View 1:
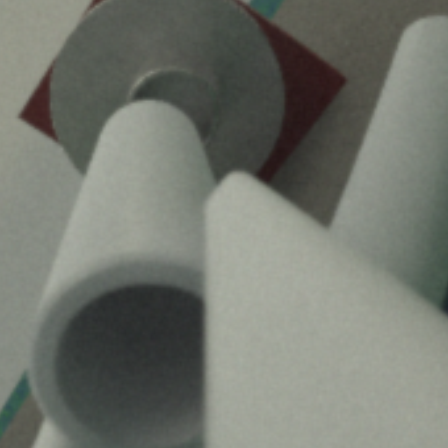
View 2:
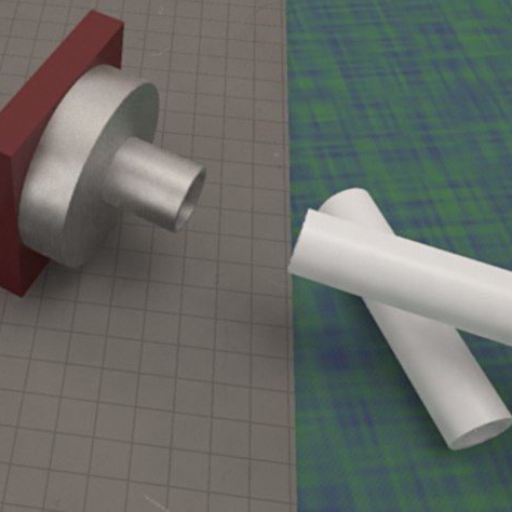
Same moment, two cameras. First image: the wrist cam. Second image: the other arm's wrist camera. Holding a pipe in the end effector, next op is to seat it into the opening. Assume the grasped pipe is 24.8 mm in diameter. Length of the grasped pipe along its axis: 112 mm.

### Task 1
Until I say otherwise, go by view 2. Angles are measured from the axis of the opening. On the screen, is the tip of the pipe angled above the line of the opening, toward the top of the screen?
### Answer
No

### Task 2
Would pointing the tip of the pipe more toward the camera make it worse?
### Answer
Yes

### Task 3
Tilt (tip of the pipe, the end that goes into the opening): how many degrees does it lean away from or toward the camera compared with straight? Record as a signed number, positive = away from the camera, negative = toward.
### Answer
-5°

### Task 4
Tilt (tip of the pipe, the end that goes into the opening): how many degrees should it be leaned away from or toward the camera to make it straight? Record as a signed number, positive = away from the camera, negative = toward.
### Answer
5°

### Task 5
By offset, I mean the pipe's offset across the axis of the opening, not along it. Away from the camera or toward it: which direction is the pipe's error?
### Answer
Toward the camera.

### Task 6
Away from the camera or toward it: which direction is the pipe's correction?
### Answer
Away from the camera.

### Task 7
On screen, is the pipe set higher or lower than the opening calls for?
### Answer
higher

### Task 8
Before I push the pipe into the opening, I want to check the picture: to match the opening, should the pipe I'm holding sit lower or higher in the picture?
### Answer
lower
